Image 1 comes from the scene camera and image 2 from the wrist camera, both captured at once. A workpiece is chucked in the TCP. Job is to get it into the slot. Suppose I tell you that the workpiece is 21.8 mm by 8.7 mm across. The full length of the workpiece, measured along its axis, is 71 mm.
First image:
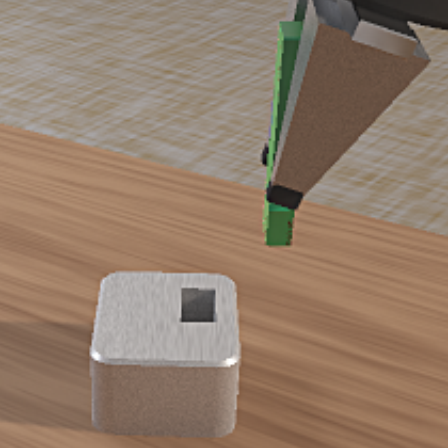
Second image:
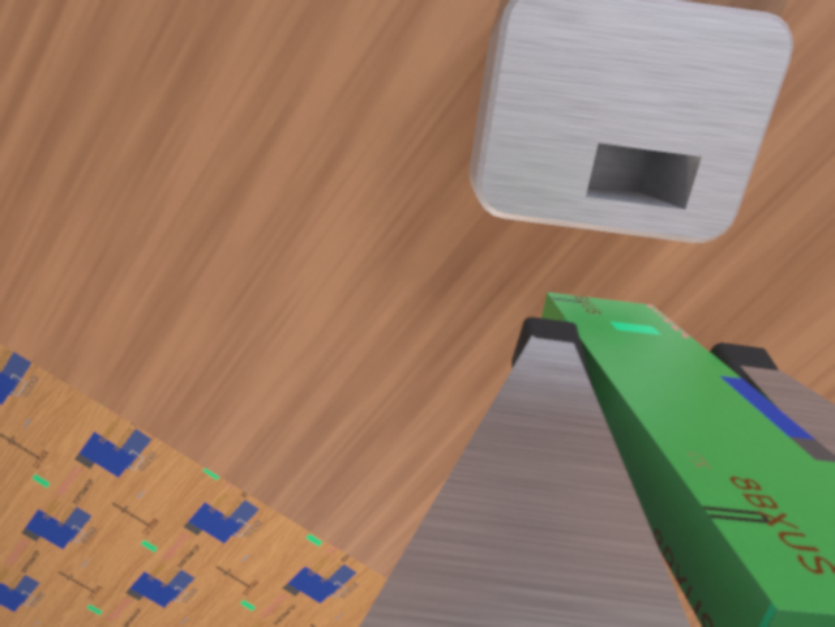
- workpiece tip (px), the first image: (276, 233)
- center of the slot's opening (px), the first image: (198, 304)
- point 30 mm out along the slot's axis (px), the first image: (201, 235)
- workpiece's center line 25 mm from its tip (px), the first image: (282, 166)
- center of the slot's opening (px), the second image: (642, 177)
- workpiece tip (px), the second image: (594, 318)
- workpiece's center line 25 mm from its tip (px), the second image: (645, 377)
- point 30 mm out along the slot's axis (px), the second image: (696, 193)
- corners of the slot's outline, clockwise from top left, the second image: (598, 142), (702, 156), (685, 210), (585, 196)
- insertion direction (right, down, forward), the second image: [0.04, -0.36, 0.93]
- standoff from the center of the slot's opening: 39.9 mm
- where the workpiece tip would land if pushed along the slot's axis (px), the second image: (553, 265)
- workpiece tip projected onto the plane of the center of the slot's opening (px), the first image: (267, 329)
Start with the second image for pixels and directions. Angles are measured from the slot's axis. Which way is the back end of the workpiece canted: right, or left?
It's canted right.
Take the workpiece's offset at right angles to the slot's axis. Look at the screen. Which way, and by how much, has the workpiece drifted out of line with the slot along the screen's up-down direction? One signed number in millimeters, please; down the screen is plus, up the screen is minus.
+23.9 mm
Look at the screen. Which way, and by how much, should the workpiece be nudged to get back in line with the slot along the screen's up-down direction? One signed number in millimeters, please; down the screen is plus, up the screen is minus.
-23.9 mm
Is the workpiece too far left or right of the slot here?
left
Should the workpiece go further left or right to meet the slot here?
right
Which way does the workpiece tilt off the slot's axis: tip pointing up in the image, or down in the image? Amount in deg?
1° up
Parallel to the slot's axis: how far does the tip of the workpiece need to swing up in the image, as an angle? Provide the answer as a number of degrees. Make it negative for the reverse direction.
-1
